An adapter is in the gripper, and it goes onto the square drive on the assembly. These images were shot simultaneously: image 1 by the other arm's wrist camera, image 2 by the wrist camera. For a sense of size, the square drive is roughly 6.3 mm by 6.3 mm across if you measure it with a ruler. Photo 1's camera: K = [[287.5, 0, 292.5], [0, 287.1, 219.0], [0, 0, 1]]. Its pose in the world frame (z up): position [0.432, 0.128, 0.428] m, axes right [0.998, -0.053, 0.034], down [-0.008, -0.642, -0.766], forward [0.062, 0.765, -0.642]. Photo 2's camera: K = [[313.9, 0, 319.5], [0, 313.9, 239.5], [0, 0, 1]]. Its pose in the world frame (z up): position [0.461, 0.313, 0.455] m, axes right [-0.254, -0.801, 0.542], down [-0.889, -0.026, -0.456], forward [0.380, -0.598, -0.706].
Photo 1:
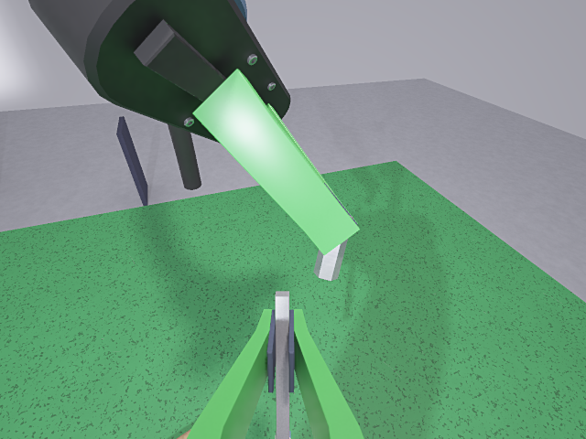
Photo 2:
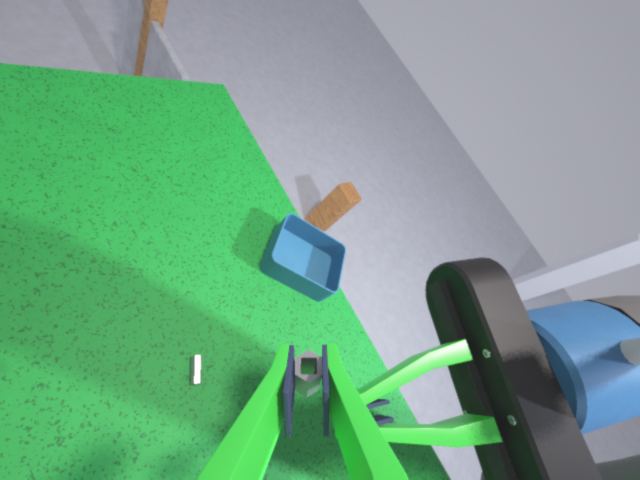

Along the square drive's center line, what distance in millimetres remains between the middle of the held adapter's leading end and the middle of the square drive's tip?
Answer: 2.0 mm
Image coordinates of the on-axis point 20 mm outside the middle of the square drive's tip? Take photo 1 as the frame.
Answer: (282, 251)
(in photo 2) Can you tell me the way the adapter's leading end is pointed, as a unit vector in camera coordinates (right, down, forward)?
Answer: [-0.06, 0.58, 0.81]
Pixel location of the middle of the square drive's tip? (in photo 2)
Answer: (355, 423)
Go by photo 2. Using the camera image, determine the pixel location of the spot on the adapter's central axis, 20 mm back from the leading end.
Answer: (307, 373)
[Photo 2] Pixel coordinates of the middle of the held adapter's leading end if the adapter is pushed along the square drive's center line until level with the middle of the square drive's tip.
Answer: (306, 383)
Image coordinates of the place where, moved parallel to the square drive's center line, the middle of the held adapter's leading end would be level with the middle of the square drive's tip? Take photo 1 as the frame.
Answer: (325, 279)
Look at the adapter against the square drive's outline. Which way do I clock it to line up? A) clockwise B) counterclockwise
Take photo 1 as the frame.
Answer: B
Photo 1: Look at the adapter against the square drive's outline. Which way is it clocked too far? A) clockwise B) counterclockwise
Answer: A
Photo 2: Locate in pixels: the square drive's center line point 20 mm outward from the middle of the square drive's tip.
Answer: (361, 429)
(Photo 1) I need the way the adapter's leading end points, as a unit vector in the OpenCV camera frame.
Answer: [-0.20, 0.96, 0.20]
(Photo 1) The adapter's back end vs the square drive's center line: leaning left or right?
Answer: Right
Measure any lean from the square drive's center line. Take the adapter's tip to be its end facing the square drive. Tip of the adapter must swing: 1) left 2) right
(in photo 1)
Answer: 2
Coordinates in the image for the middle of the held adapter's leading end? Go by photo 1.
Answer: (325, 275)
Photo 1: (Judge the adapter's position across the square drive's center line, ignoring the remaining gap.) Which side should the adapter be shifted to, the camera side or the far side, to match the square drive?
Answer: The camera side, 21.0 mm.
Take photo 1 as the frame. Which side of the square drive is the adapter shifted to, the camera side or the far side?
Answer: The far side, 21.0 mm.
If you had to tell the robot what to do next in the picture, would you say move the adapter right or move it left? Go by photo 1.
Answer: I'd say move it left.
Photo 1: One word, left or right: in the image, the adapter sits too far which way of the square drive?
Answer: right
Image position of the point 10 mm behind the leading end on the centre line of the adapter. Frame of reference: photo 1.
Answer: (329, 258)
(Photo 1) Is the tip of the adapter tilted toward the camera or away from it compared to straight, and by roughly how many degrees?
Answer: Away from the camera, 4.5°
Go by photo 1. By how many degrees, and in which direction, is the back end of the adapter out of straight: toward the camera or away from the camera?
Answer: 4.5°, toward the camera
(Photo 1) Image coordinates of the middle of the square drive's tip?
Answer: (282, 293)
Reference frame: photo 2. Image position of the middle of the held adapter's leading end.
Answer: (306, 383)
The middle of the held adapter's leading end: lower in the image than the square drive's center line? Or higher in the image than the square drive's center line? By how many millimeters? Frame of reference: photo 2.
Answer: 17.6 mm higher
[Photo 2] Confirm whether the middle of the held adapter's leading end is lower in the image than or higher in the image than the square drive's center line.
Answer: Higher
